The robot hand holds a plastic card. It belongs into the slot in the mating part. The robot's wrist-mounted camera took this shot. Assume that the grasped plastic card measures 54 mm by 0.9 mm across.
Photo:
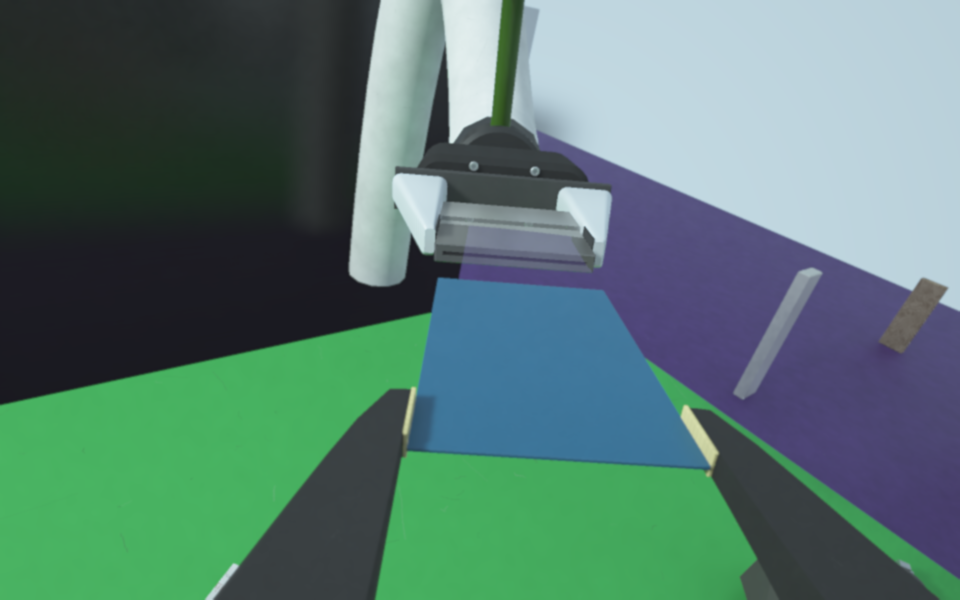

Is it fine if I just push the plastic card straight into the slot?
Yes. It's lined up and straight, so push it straight in.

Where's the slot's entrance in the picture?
(515, 258)

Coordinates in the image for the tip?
(521, 285)

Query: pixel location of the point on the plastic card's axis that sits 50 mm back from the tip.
(537, 359)

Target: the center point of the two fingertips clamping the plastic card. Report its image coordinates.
(549, 407)

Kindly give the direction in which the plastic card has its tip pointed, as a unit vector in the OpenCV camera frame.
[-0.01, -0.38, 0.92]

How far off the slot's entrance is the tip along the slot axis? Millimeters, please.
28.0 mm

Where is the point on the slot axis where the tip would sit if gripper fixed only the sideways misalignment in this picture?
(521, 285)

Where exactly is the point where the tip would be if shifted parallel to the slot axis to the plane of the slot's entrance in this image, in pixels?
(515, 258)

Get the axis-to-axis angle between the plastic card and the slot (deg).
0°
